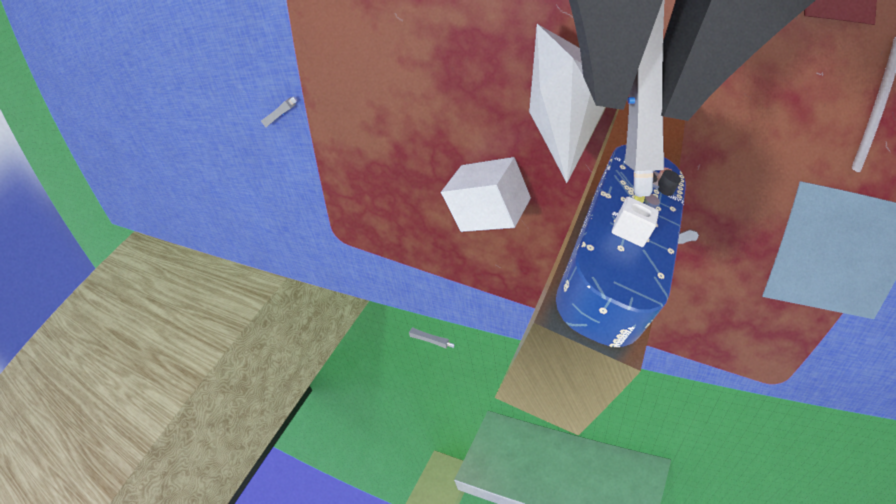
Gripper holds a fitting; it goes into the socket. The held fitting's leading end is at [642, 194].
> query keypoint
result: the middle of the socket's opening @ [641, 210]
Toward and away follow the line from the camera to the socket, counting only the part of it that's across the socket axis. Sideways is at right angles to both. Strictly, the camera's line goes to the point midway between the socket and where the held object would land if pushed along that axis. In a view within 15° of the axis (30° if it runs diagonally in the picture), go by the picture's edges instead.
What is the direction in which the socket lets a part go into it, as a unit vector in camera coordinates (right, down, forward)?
[-0.15, 0.63, 0.76]
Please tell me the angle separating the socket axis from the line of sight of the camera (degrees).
53.8
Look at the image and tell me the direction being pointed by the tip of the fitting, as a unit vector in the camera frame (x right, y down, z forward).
[0.09, 0.90, 0.43]
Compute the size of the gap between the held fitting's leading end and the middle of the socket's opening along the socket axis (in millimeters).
7.6
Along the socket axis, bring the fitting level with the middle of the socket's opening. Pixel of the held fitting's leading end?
[630, 217]
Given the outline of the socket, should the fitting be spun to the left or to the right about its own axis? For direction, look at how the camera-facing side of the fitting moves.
left
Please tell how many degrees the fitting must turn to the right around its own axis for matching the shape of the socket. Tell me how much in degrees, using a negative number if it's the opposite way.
-26.3
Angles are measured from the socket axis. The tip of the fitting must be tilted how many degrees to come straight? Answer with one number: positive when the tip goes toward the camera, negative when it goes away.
-13.9°
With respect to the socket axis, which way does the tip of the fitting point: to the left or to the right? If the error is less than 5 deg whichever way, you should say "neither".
right
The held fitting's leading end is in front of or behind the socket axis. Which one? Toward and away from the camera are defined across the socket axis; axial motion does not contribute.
in front
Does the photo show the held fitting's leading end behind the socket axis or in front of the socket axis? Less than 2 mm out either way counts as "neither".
in front
